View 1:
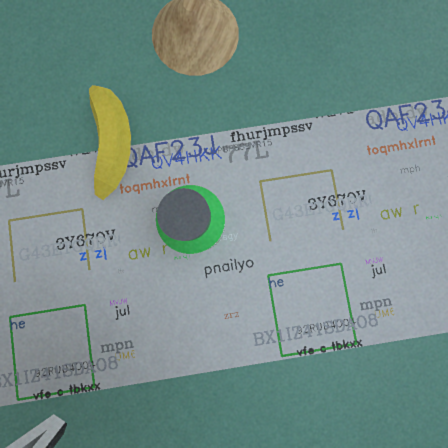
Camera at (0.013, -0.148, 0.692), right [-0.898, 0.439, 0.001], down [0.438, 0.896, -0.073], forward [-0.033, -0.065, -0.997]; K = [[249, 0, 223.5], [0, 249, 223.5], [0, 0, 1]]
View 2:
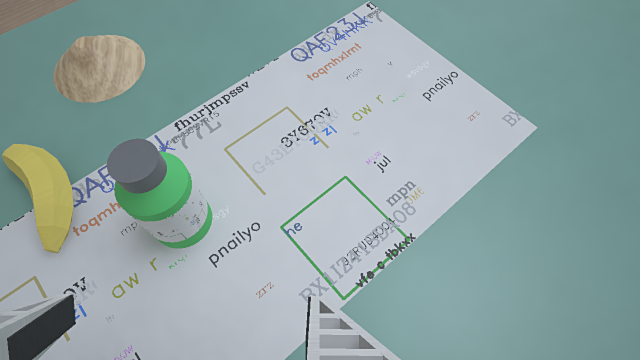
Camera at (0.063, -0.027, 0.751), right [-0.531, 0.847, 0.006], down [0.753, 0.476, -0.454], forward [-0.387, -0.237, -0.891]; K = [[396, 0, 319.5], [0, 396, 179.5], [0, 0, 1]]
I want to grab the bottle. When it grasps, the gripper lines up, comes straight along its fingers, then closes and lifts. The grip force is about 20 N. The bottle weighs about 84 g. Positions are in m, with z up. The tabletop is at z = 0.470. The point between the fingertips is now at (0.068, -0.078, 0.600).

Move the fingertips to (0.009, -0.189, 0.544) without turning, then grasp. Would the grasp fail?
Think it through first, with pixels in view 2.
Open fingertips: (72, 140) and (211, 141)
Their height above the table: 0.074 m
Way in: clear.
The fingers overlap it by 0.025 m from their tips.
Width at the pads: 0.025 m
Once gripped, the pads press on it about 15° from head-on.
Weight: about 84 g
Center of mass: (164, 198)
The pads can hold that.
Answer: No

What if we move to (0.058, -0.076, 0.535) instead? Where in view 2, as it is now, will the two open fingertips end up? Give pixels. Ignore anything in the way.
(160, 315) and (323, 316)

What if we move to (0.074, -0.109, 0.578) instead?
(42, 290) and (240, 291)

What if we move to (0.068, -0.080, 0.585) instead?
(92, 312) and (304, 313)

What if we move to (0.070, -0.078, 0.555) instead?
(125, 328) and (308, 329)

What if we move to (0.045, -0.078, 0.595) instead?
(127, 260) and (340, 261)

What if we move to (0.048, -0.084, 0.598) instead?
(106, 257) and (322, 259)

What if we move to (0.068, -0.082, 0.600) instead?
(66, 302) and (298, 304)
